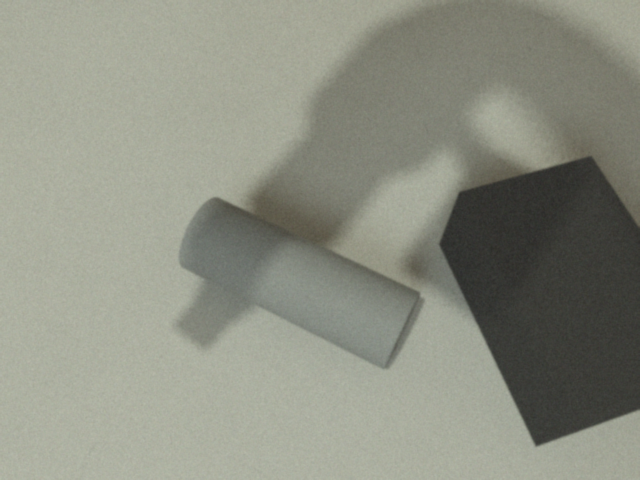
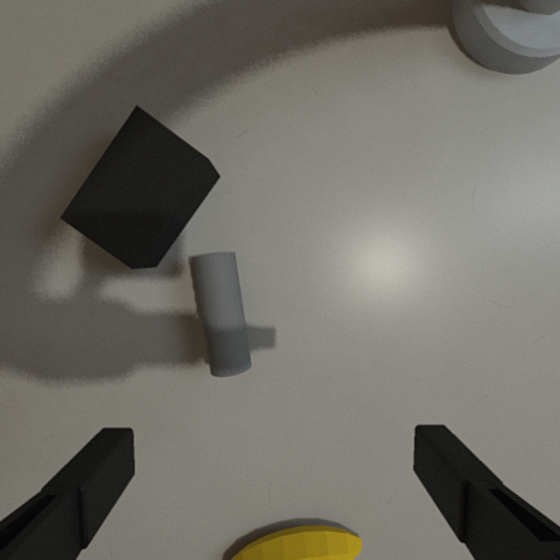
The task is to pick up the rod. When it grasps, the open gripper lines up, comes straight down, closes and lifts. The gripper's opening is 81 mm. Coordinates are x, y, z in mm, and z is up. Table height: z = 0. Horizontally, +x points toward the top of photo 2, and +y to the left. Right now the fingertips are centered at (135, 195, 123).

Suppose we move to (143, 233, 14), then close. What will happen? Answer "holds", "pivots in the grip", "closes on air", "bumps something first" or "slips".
holds

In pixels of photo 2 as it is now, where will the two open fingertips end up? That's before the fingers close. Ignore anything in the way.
(153, 331) and (277, 330)

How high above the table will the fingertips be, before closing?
14 mm

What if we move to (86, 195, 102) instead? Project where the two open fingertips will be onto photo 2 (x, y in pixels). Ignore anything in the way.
(166, 539) and (382, 535)

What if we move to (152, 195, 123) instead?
(132, 392) and (415, 390)
